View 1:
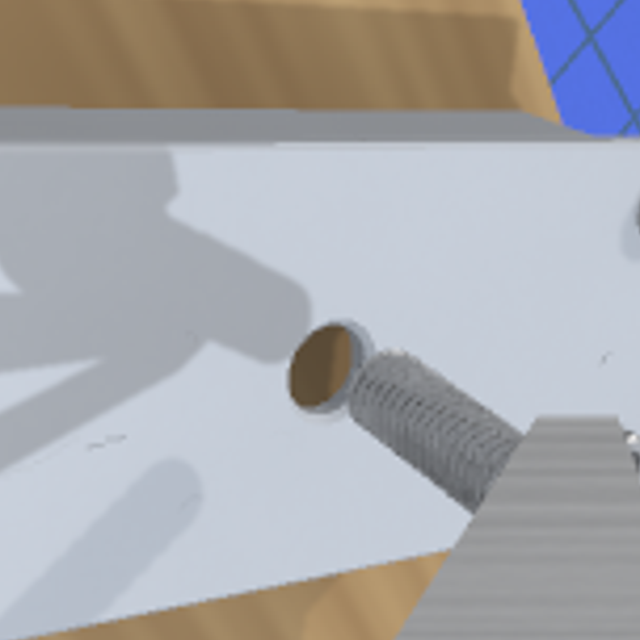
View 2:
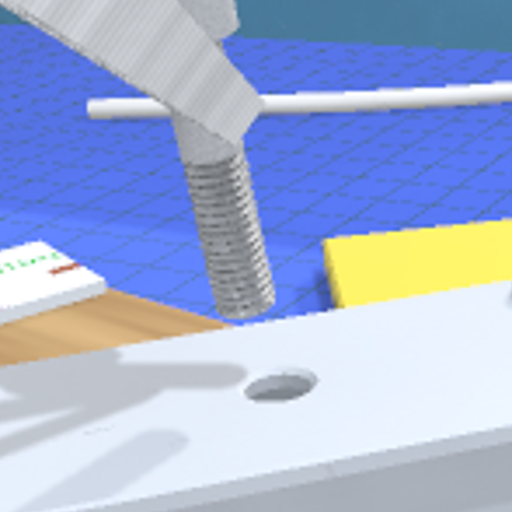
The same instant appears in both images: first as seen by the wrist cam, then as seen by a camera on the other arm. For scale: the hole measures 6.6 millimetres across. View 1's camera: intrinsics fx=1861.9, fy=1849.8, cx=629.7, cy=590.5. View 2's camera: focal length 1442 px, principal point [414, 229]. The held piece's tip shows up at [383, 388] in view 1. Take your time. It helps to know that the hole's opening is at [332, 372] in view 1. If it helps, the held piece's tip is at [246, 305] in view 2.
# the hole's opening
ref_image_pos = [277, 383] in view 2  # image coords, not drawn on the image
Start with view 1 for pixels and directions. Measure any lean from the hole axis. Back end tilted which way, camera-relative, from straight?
Toward the camera.
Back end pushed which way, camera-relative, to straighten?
Away from the camera.
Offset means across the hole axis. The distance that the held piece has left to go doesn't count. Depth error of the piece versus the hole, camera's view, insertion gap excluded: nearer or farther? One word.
nearer
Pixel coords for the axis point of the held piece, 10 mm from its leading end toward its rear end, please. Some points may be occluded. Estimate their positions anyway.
[468, 451]
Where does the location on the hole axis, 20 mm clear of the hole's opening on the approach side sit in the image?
[525, 471]
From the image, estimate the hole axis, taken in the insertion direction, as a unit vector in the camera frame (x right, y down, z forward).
[-0.71, -0.38, 0.60]
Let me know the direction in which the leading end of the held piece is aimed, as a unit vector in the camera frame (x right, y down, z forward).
[-0.61, -0.47, 0.64]
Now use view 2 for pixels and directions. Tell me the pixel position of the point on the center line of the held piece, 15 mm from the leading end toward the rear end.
[214, 161]
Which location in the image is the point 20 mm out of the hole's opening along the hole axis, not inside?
[258, 186]
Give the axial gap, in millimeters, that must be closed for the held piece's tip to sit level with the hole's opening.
7.9 mm
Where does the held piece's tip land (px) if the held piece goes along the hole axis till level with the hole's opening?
[254, 380]
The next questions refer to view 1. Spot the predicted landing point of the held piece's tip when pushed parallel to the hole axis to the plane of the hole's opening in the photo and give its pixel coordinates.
[311, 351]
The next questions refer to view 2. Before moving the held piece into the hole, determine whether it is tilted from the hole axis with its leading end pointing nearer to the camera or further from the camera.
further
